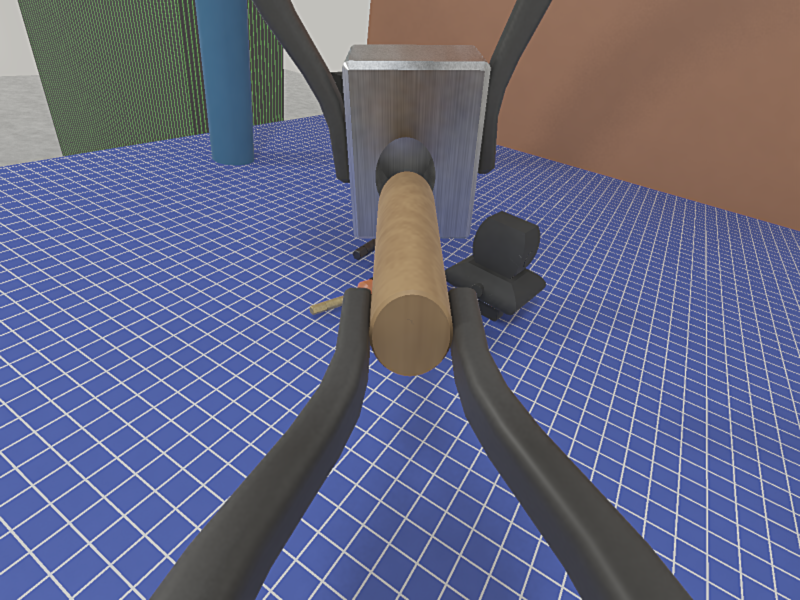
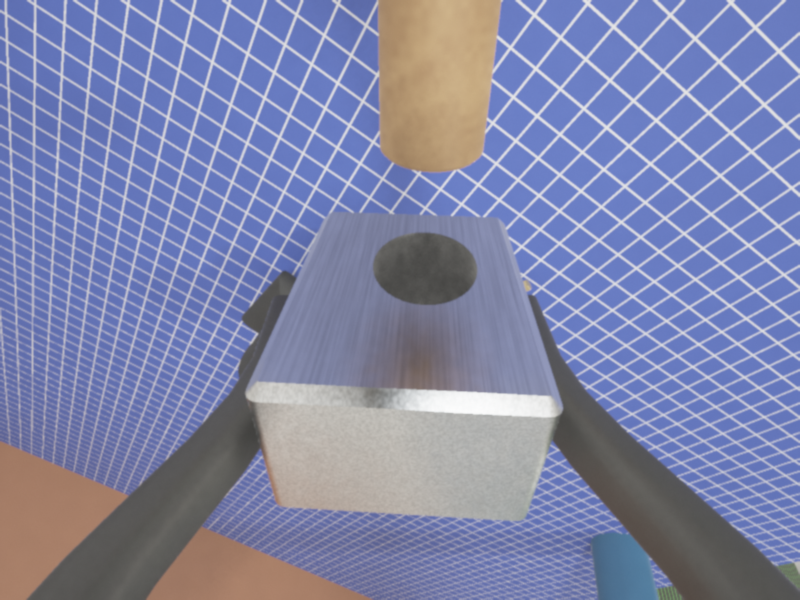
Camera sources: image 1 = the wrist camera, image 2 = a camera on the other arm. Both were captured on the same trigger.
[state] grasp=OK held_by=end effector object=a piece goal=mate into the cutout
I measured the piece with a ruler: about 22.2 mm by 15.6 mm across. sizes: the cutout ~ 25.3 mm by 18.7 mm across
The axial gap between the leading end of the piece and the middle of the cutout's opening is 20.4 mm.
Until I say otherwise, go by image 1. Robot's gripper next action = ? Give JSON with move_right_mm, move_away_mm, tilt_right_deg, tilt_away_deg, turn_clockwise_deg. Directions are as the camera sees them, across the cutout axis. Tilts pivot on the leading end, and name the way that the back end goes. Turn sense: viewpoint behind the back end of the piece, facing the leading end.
{"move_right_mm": 0.0, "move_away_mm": 0.0, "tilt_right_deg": 0, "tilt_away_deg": 0, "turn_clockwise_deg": 0}
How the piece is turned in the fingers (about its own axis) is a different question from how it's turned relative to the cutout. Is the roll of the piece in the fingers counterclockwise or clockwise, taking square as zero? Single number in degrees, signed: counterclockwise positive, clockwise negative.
0.0
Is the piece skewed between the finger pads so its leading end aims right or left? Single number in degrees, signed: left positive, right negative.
0.0
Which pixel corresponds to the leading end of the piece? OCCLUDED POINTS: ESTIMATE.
[406, 209]
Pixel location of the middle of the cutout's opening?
[405, 178]
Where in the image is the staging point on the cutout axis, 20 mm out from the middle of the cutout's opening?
[406, 208]
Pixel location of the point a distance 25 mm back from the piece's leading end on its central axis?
[408, 260]
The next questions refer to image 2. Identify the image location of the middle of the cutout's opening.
[425, 264]
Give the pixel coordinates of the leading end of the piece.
[431, 149]
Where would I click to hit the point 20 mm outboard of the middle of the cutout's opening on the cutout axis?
[430, 151]
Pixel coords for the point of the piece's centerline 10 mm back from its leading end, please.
[434, 76]
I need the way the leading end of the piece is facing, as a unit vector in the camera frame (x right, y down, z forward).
[-0.01, 0.81, 0.58]
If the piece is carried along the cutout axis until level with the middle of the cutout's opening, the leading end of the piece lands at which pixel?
[425, 264]
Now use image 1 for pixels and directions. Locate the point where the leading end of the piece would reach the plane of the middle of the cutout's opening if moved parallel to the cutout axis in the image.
[405, 178]
